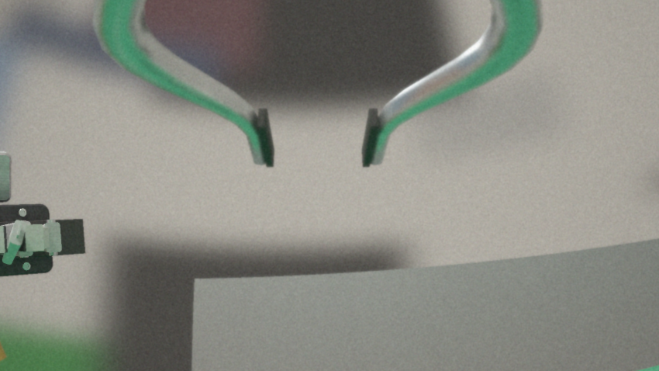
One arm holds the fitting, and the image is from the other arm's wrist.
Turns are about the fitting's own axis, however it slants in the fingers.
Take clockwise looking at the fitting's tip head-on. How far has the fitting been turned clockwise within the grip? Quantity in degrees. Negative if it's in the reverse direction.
21
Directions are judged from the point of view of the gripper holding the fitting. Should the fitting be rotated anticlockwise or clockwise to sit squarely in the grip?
Clockwise
